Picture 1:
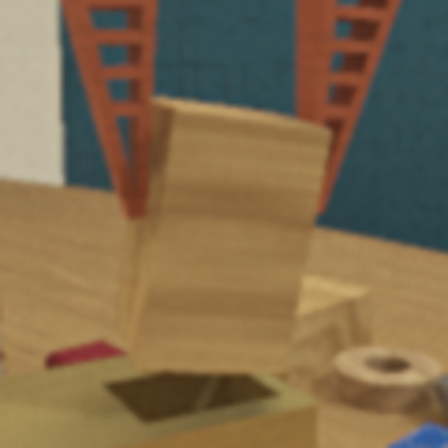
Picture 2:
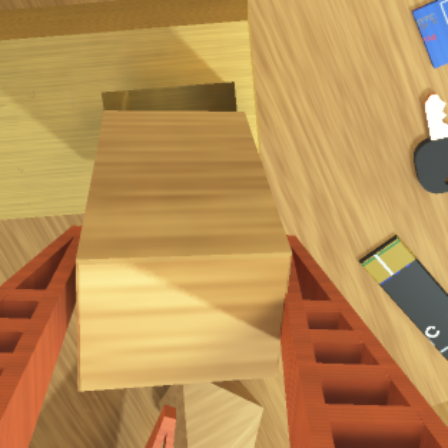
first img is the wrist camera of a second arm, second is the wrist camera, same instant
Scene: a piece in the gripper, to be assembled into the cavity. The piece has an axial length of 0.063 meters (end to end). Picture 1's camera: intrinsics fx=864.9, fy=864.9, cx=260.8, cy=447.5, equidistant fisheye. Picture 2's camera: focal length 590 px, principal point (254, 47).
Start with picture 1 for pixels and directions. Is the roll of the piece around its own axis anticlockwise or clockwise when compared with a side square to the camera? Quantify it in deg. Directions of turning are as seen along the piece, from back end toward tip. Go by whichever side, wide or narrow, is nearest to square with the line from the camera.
anticlockwise, 20 degrees
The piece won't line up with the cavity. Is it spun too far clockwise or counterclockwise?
It's spun 9° too far clockwise.
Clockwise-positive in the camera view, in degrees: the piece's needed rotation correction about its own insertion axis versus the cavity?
-9°
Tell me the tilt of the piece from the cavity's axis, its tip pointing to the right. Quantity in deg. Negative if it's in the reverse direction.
-9
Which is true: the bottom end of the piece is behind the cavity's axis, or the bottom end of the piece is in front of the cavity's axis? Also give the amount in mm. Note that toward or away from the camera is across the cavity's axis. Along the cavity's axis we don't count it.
in front, 1.5 mm
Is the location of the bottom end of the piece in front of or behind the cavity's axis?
in front
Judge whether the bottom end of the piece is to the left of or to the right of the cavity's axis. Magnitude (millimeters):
right, 1.9 mm
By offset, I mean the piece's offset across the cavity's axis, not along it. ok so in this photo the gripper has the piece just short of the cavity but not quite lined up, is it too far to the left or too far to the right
too far to the right
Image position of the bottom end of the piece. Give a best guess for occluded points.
(196, 352)
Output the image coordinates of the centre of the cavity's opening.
(190, 389)
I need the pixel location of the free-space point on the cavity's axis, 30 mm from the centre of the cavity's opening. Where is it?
(188, 280)
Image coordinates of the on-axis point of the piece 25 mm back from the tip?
(211, 259)
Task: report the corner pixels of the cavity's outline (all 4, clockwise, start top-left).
(101, 383), (228, 359), (282, 395), (144, 424)
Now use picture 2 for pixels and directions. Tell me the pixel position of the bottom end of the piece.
(173, 157)
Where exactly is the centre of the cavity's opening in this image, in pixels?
(173, 134)
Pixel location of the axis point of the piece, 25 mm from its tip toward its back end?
(176, 207)
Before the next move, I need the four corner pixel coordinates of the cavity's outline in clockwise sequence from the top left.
(101, 92), (234, 81), (243, 175), (116, 185)
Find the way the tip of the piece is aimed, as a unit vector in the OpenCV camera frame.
[-0.16, -0.32, 0.94]
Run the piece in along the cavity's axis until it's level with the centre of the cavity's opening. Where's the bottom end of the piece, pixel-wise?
(178, 141)
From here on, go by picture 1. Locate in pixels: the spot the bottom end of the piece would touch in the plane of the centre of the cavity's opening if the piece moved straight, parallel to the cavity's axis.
(197, 391)
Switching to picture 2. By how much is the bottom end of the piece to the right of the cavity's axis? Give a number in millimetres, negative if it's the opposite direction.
1.8
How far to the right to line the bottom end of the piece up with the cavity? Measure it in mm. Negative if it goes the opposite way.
-1.8
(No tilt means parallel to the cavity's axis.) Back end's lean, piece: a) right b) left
a
